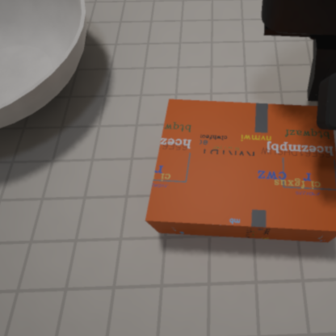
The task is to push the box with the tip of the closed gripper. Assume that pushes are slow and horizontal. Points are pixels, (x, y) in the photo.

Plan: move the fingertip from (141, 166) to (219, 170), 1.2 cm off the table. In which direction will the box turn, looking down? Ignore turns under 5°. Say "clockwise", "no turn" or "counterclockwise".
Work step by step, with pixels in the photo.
In the photo, it goes mostly right.
The center of mass is at (246, 168).
The push's line passes through the center of mass.
Pushing right, through the center of mass, slides it with almost no turn.
Answer: no turn
